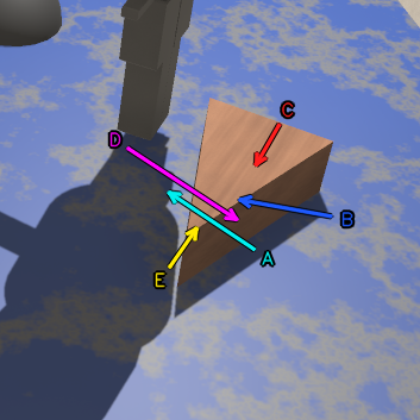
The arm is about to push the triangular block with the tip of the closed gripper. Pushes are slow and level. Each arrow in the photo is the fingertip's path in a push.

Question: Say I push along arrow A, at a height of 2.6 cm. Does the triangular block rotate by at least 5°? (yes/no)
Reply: yes
